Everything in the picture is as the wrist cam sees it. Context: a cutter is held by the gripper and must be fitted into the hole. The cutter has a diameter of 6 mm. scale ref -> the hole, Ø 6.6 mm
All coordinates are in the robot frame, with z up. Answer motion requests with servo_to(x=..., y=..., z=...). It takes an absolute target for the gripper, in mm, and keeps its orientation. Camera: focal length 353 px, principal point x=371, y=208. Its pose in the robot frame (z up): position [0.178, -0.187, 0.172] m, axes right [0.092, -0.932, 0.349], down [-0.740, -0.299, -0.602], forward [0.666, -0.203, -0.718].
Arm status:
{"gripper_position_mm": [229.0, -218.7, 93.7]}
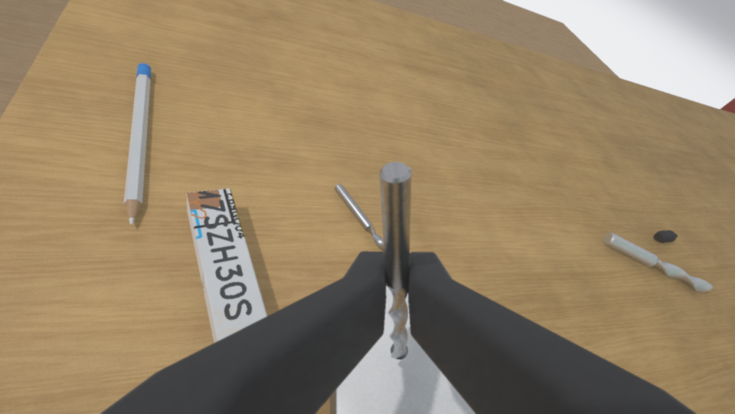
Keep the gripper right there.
servo_to(x=229.0, y=-218.7, z=93.7)
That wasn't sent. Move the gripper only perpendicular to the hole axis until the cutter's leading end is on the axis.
servo_to(x=232.8, y=-218.7, z=94.0)
